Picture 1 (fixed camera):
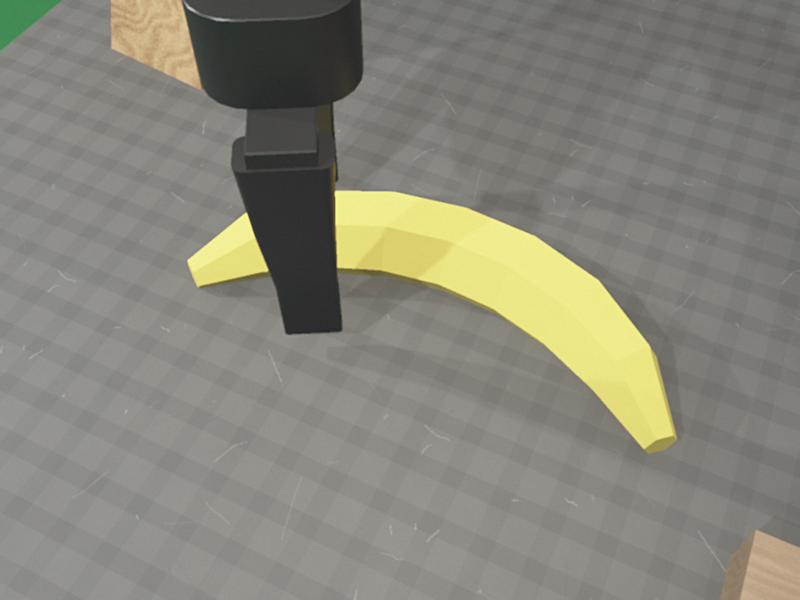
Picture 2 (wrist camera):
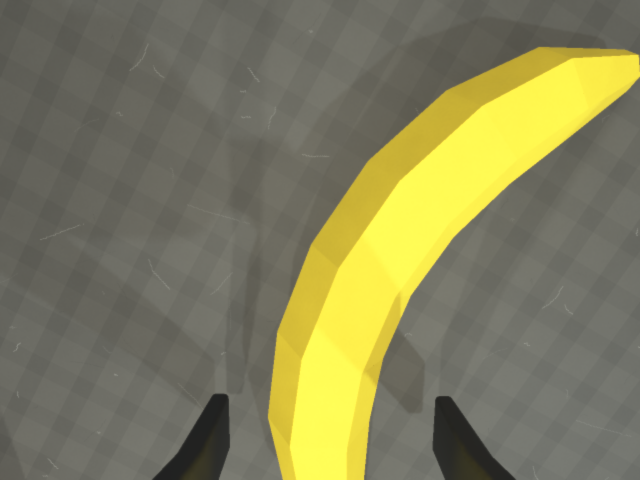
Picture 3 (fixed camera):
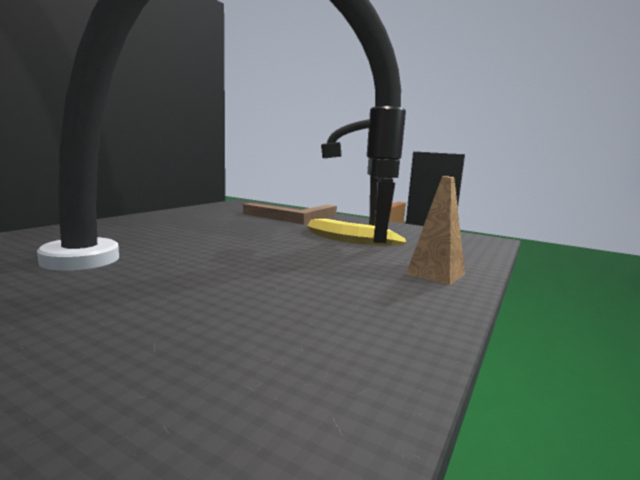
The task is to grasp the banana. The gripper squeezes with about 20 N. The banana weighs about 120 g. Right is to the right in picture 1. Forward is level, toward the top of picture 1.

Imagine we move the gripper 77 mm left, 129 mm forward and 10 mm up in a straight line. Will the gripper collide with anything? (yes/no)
yes
